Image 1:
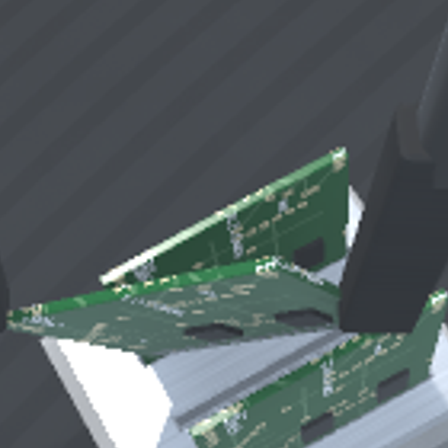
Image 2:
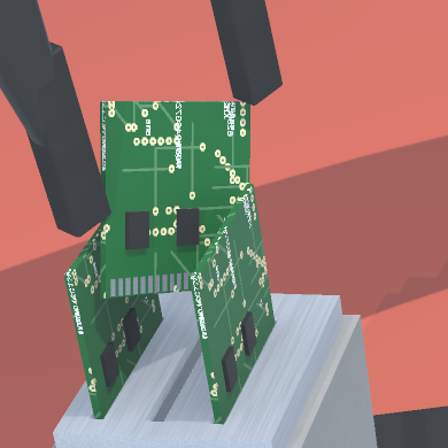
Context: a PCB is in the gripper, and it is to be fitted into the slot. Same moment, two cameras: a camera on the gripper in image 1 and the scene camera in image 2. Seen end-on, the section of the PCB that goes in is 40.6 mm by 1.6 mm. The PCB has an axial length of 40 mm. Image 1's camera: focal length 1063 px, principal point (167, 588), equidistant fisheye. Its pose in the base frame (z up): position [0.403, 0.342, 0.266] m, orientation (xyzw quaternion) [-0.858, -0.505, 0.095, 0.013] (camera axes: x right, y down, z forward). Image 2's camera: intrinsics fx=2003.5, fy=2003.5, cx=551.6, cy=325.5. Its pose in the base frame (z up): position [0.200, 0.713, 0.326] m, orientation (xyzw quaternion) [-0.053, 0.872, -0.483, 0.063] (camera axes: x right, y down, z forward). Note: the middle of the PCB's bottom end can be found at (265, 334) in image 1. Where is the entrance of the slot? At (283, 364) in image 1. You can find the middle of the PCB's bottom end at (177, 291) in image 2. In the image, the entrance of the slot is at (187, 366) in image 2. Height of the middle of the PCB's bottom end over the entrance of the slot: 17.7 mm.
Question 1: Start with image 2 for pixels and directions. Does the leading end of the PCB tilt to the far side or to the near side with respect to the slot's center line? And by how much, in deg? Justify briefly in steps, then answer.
If it were straight, the PCB would be seen about 61° from end-on
It's seen about 83° from end-on
Its top leans 83 - 61 = 22° to the far side, so its leading end points to the near side
=> Near side, 22°
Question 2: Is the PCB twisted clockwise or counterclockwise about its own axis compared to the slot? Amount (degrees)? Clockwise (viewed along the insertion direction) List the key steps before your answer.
Across its leading end, its midline runs from (103, 298) to (246, 284)
Matched to the slot, that would run from (143, 302) to (208, 281)
So it's rolled about 28° clockwise
=> Clockwise, 28°
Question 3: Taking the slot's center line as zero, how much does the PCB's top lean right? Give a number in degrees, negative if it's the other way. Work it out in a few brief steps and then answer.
Leading end at (177, 291)
30 mm back along its center line: (177, 151)
If it were straight, that would be at (154, 166)
The difference has a component of 26.0 px right
At about 4.85 px/mm, that's 26.0 / 4.85 = 5.4 mm
Its top leans asin(5.4 / 30) = 10° that way, so its leading end points left
=> +10
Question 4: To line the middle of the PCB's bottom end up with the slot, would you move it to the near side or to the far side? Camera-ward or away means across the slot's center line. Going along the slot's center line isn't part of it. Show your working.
Image 2: leading end at (177, 291), slot at (187, 366)
Image 1: leading end at (265, 334), slot at (283, 364)
Let g be the gap along the axis, d the offset away from image 2's camera, and s the offset to the right in image 2
s ≈ 0.8 mm
In image 2 it looks 16.2 mm out along the axis: 0.85 g + 0.52 d = 16.2
In image 1 it looks 4.9 mm out along the axis: 0.33 g - 0.68 d + 0.66 s = 4.9
Solving: g = 17.7 mm, d = 2.2 mm
=> Near side
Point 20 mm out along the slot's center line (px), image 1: (277, 321)
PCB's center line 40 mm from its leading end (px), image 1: (124, 293)
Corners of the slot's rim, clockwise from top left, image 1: (174, 417), (383, 301), (390, 312), (180, 429)
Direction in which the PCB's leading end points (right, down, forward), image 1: [0.51, -0.08, 0.86]
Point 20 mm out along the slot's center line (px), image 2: (172, 287)
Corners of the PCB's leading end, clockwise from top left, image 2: (101, 298), (243, 284), (248, 284), (106, 299)
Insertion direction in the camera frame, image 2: [0.06, 0.85, 0.52]
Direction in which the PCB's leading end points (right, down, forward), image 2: [-0.03, 0.99, 0.13]
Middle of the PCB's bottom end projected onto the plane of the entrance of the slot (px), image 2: (190, 360)
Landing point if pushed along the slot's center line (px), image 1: (272, 370)
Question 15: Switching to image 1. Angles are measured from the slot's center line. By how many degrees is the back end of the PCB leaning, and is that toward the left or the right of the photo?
23°, toward the left.
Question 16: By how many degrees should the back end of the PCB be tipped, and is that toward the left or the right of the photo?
23°, toward the right.
